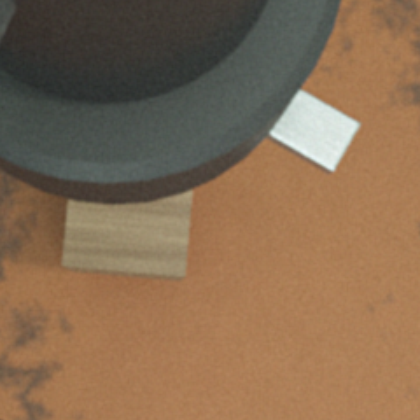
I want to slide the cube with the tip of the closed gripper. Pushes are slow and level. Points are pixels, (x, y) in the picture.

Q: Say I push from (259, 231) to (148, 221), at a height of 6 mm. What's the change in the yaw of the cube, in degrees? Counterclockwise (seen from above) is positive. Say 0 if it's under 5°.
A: 0
